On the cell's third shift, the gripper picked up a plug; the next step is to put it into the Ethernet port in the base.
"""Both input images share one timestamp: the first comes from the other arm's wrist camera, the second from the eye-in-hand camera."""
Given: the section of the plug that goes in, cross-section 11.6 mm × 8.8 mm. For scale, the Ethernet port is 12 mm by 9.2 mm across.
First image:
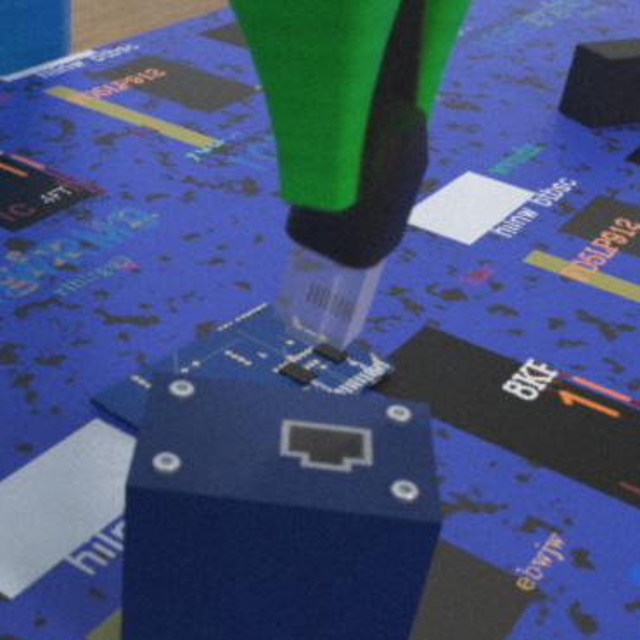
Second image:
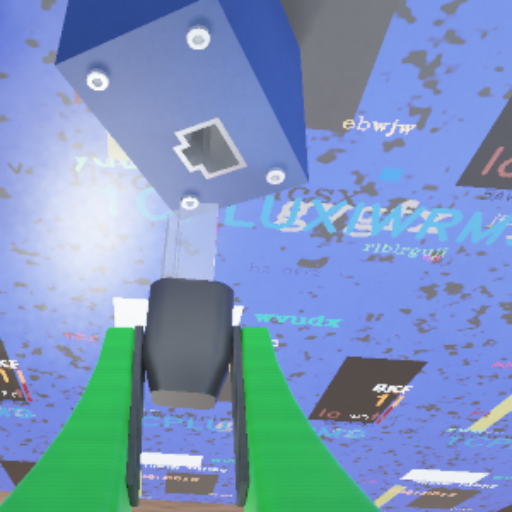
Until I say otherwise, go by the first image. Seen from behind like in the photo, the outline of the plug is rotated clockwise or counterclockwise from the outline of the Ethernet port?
clockwise

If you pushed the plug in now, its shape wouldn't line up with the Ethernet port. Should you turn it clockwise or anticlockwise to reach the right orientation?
Turn it anticlockwise.

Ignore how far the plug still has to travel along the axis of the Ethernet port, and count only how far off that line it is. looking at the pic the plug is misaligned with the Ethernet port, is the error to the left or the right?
to the left

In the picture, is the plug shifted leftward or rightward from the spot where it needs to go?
It's shifted leftward.

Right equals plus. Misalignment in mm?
-5 mm

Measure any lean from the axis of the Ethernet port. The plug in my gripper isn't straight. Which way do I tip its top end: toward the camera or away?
Away from the camera.

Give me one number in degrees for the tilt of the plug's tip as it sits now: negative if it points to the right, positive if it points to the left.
+6°

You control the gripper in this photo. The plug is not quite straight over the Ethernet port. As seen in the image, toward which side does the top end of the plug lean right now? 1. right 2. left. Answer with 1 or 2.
1
